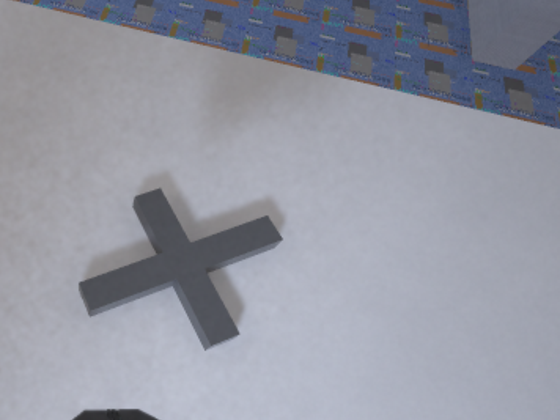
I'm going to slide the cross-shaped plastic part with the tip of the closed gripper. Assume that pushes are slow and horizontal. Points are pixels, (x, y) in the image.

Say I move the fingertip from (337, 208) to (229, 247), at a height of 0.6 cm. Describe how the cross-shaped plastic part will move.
It slides along with almost no turn.
